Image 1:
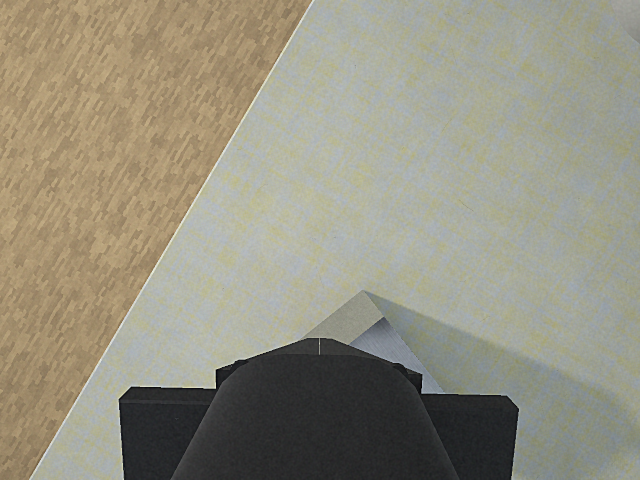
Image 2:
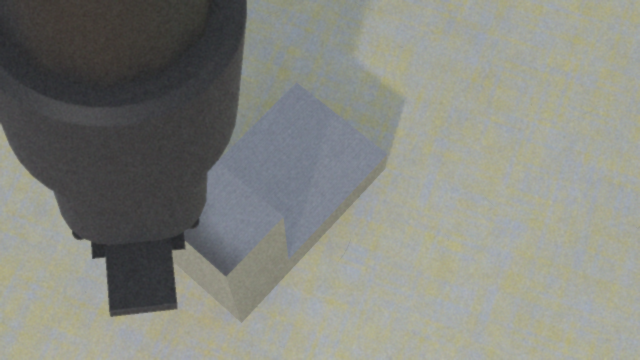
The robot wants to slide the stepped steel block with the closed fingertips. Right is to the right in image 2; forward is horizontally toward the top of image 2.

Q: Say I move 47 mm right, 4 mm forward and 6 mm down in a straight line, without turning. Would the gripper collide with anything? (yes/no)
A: no
